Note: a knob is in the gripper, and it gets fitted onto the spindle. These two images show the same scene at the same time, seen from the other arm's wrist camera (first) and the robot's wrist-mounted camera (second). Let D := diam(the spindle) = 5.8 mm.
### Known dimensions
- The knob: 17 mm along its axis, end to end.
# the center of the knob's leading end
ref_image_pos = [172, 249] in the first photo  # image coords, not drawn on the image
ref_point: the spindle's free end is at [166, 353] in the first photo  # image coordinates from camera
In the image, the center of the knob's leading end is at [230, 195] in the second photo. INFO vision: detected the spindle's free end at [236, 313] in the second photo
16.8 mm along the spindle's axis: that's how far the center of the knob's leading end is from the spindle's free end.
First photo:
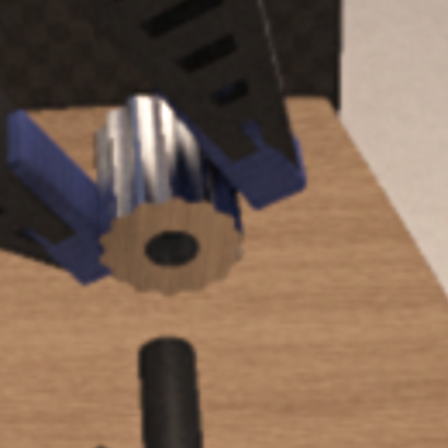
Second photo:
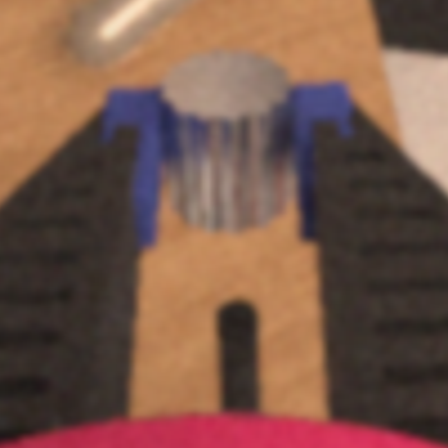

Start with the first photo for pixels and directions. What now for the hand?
Shift the knob 1 mm to the left and 3 mm nearer to the camera. Then guide it straight on.
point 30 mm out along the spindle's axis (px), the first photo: [149, 145]
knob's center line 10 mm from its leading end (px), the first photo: [166, 184]
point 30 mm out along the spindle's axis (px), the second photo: [228, 125]
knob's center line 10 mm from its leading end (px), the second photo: [228, 130]
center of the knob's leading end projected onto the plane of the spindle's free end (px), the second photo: [235, 294]
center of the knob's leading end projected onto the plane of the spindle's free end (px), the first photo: [182, 372]
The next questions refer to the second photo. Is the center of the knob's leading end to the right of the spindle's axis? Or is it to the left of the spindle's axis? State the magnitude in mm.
0 mm
